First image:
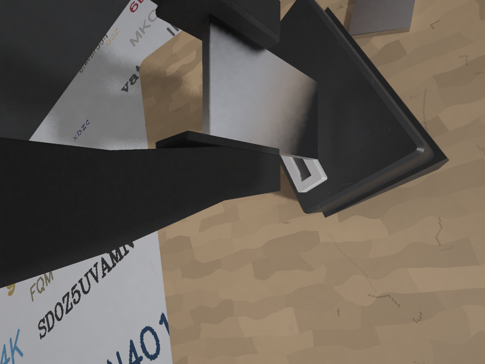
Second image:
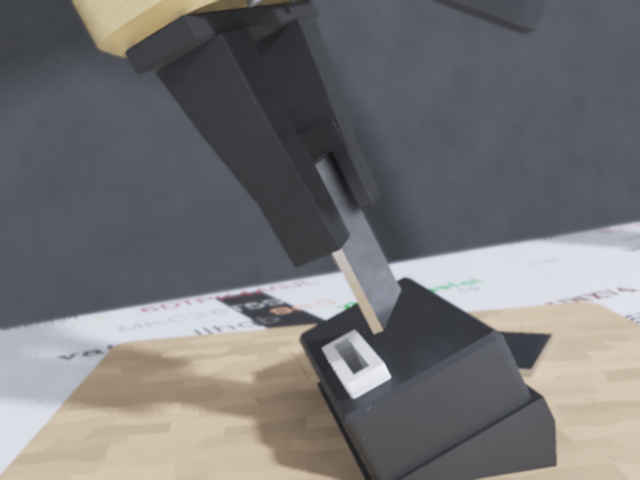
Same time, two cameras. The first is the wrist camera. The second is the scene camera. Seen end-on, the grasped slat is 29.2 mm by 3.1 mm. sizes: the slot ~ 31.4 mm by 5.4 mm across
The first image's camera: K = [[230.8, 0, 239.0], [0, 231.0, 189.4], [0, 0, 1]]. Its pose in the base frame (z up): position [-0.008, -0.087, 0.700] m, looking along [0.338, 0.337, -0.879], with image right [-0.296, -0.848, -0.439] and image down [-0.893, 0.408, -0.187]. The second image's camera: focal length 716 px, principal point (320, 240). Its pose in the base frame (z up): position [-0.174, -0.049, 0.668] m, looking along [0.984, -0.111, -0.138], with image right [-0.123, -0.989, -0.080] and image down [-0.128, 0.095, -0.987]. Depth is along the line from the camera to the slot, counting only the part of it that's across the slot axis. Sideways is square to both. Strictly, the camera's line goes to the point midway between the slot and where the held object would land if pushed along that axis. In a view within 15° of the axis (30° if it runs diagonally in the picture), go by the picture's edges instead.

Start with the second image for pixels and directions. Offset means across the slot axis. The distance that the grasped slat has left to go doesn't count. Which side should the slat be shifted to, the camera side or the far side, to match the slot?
The camera side, 1 mm.
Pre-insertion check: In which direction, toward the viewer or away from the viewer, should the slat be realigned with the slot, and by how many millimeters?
Toward the viewer, 1 mm
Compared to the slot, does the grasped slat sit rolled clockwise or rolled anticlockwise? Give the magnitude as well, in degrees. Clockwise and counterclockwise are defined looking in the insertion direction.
29° clockwise
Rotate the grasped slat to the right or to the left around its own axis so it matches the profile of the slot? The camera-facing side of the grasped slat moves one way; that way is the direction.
right
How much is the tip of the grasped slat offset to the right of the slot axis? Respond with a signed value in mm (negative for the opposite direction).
17
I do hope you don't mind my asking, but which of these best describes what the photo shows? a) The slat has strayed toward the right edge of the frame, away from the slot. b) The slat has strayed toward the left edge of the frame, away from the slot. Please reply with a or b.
a
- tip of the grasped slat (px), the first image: (314, 121)
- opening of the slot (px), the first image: (291, 148)
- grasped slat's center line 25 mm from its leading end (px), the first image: (273, 105)
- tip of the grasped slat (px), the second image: (388, 311)
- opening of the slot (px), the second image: (350, 355)
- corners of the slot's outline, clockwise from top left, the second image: (333, 345), (347, 337), (369, 365), (353, 375)
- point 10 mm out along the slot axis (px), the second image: (335, 327)
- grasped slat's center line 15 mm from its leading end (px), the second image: (367, 268)
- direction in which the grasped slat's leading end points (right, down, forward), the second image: [0.45, 0.87, 0.19]
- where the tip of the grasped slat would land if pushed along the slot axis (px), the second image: (397, 329)
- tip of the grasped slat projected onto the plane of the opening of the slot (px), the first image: (322, 125)
